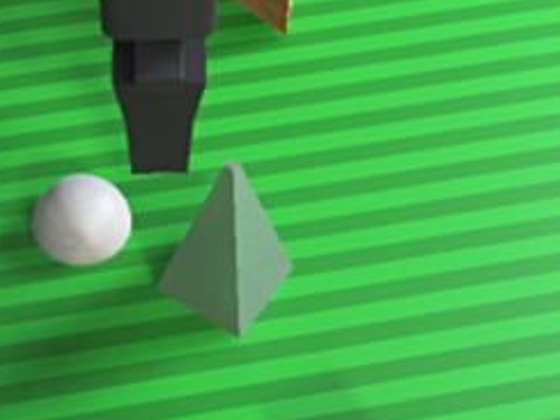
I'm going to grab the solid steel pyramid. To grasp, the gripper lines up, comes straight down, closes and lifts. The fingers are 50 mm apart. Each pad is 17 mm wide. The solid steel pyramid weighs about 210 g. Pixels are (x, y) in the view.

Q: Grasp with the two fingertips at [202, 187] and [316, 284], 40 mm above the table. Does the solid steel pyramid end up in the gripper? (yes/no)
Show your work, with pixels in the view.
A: Way in: clear.
The fingers overlap it by 24 mm from their tips.
Width at the pads: 15 mm
Once gripped, the pads press on it about 15° from head-on.
Weight: about 210 g
Center of mass: [226, 249], 0 mm horizontally from the middle of where it's gripped
The pads can hold that.
Answer: yes
